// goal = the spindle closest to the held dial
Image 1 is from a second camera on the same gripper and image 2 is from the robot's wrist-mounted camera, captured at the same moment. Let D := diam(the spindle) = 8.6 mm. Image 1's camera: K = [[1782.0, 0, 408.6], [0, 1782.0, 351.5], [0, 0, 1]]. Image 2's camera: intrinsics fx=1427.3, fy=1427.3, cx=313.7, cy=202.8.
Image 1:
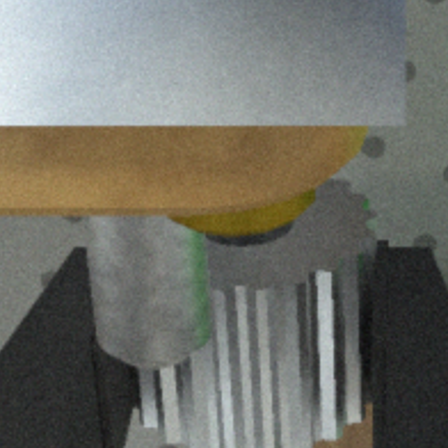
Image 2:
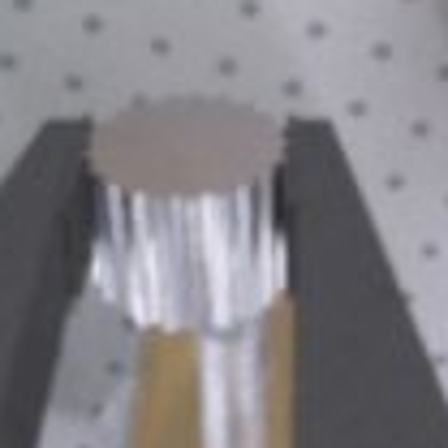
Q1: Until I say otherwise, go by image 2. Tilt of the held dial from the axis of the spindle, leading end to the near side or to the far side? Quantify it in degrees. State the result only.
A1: 0.0°
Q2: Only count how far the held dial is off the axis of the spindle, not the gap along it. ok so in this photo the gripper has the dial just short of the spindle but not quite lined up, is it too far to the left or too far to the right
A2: too far to the left
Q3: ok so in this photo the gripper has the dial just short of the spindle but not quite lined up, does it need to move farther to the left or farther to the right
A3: farther to the right
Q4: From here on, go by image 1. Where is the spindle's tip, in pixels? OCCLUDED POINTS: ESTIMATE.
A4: (197, 157)
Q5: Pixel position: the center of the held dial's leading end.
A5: (245, 221)
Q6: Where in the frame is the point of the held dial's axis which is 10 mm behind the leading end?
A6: (250, 314)
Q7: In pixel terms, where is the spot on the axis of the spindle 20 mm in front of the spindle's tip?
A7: (211, 343)
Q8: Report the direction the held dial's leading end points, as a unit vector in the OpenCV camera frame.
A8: [0.00, -0.83, -0.56]
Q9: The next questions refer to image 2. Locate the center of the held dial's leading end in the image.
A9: (194, 270)
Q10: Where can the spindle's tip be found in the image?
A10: (228, 311)
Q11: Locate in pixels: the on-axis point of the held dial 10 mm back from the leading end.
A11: (190, 203)
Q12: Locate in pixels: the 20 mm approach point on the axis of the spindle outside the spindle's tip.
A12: (222, 178)
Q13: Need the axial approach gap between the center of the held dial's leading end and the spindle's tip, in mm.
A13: 6.5
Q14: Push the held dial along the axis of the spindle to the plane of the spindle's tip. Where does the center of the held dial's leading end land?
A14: (196, 312)
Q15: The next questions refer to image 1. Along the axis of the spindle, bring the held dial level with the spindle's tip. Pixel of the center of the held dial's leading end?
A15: (241, 157)
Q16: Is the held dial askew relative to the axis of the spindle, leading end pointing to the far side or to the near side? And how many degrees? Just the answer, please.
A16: 0.0°
